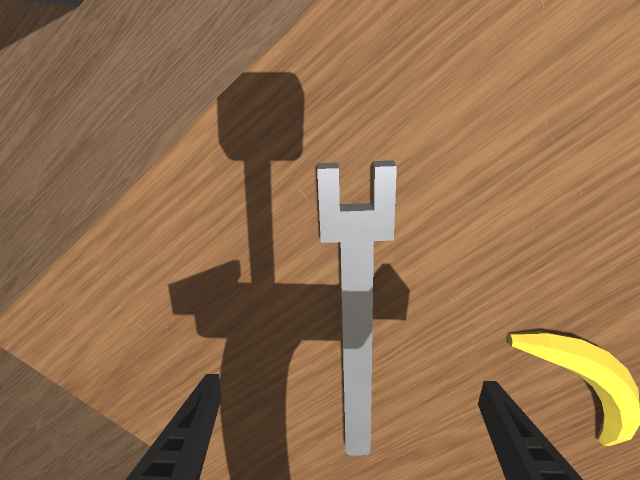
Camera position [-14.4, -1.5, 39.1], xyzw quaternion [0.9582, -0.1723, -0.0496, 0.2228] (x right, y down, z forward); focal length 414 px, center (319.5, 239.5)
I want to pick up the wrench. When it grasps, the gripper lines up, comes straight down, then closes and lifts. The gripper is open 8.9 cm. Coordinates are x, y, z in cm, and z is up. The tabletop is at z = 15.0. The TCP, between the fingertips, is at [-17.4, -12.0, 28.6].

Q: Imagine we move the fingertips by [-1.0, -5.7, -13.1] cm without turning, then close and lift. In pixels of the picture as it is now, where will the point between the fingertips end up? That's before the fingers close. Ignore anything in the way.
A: [353, 304]

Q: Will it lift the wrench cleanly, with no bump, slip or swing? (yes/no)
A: yes

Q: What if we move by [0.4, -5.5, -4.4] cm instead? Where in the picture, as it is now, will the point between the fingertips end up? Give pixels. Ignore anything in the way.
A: [390, 395]

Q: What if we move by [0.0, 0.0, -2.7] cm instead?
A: [346, 338]
